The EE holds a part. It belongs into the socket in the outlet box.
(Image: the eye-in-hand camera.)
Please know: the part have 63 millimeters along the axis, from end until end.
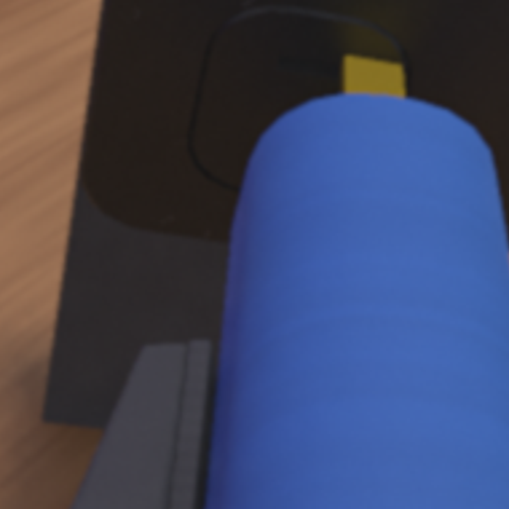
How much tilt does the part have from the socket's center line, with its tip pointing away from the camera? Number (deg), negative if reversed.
+2

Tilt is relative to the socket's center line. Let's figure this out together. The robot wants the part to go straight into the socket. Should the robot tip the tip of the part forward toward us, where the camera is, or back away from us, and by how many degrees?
Forward toward us, 2 degrees.

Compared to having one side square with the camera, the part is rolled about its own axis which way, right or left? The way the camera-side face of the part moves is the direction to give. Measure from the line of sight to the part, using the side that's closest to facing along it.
right

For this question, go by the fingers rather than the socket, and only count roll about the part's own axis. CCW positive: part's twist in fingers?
-14°

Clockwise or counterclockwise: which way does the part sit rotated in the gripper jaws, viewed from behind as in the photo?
Clockwise

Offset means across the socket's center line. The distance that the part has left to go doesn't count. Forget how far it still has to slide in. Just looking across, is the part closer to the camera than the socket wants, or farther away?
closer

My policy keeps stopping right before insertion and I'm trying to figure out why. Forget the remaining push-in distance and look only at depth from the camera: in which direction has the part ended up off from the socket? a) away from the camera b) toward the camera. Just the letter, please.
b
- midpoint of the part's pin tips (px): (357, 108)
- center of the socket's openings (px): (297, 110)
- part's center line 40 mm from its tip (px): (368, 426)

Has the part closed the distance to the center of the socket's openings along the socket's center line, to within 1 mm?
yes
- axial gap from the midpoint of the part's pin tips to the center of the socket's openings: 0 mm
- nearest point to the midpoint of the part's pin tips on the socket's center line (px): (297, 113)
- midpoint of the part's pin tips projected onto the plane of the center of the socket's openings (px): (357, 105)
